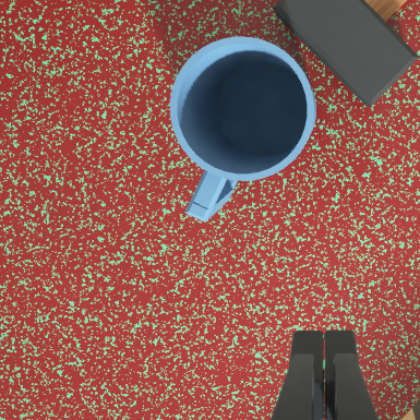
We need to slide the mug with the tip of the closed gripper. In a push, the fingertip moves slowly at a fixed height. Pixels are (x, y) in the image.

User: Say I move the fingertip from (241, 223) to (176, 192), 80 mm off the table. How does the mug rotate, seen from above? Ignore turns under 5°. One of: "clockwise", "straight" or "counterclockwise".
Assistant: clockwise
